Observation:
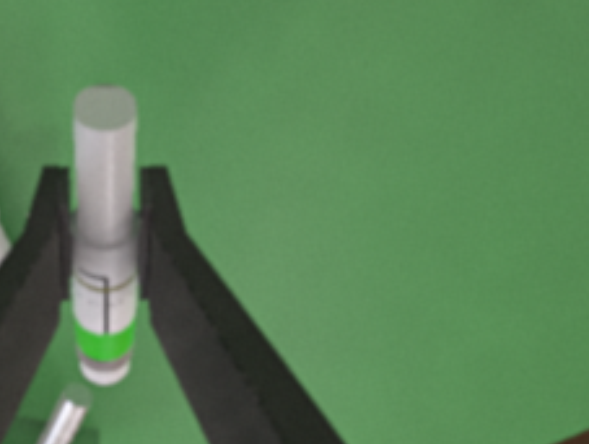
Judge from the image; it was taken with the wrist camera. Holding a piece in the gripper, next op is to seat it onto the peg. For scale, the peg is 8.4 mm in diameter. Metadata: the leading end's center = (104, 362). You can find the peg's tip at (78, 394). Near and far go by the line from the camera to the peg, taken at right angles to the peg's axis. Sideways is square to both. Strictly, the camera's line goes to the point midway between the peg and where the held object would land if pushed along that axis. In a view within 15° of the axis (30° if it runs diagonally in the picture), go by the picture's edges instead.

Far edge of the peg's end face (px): (83, 384)
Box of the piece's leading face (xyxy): [80, 341, 128, 384]
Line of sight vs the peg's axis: 40°
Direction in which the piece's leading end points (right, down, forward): [0.00, 0.62, 0.78]
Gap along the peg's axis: 13.5 mm
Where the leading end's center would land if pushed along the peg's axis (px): (89, 391)

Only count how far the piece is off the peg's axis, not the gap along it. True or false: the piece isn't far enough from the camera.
False

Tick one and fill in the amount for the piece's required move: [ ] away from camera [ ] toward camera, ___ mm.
Toward camera, 3.0 mm

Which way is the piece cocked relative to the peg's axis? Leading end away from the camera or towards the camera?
Away

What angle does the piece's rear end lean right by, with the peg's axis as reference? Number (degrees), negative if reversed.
-12
